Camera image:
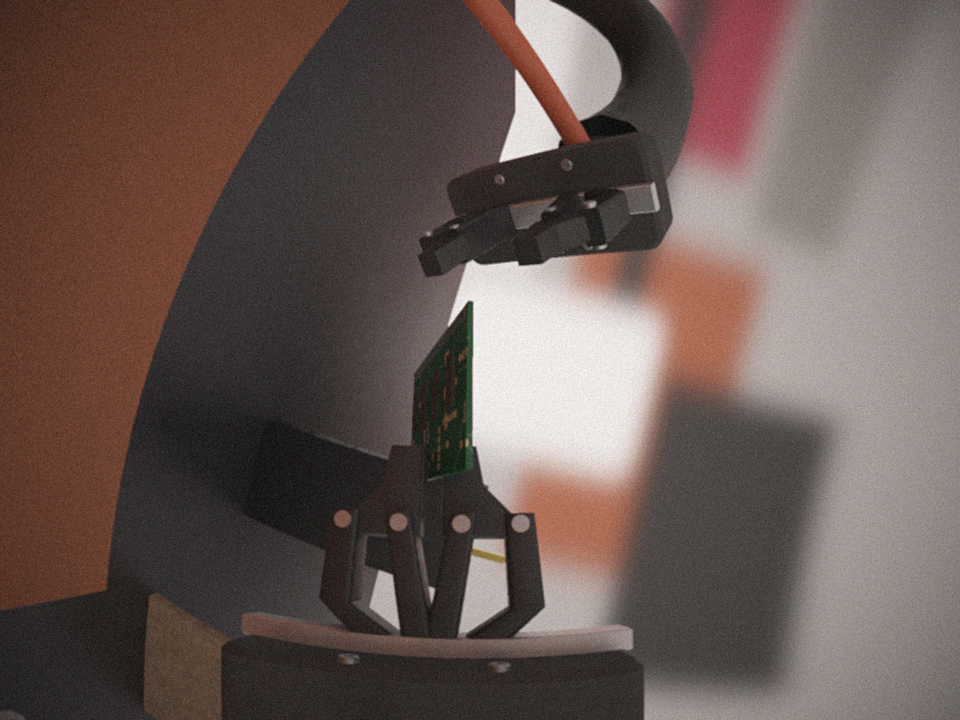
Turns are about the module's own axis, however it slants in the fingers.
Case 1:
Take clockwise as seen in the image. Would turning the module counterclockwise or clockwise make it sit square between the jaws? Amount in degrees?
Counterclockwise, 20.0°
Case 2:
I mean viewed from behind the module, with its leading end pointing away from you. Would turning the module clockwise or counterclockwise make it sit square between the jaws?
Counterclockwise
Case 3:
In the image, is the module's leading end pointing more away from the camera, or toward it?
Away
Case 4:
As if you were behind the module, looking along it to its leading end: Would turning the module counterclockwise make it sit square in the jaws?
Yes
